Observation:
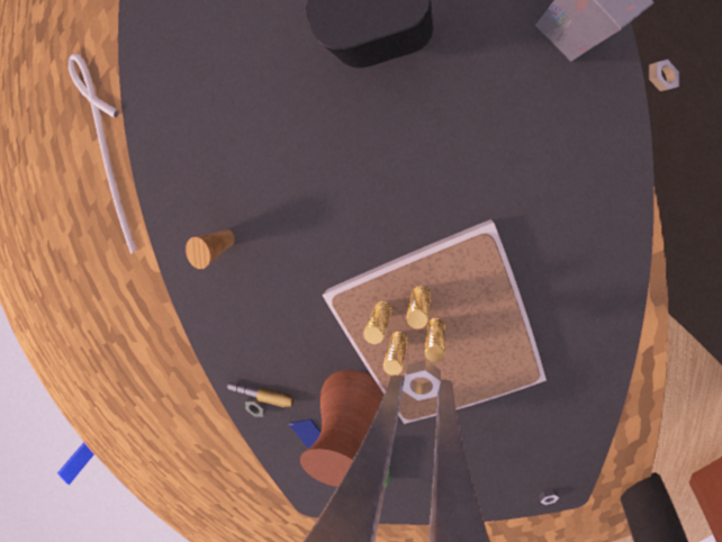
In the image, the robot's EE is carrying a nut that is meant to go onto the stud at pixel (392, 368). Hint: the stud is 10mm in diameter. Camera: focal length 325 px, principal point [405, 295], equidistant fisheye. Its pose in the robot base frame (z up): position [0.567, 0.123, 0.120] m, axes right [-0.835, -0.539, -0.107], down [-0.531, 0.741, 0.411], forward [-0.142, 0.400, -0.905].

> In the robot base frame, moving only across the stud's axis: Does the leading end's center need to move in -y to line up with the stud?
No
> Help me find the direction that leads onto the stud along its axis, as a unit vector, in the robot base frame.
[0.00, 0.00, -1.00]
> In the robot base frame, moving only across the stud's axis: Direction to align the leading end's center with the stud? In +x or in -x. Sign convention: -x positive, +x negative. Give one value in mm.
-11.8
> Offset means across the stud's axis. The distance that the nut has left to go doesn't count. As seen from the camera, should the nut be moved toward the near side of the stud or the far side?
far
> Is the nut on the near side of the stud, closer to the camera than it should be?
Yes
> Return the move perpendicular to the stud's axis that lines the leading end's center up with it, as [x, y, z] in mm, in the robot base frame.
[11.8, 9.9, 0.0]
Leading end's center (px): [422, 374]
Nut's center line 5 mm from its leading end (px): [421, 381]
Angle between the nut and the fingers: 1 deg
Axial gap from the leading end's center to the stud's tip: 6.1 mm
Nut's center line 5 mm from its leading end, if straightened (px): [421, 381]
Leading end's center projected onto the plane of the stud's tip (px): [423, 367]
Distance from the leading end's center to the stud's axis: 15.4 mm
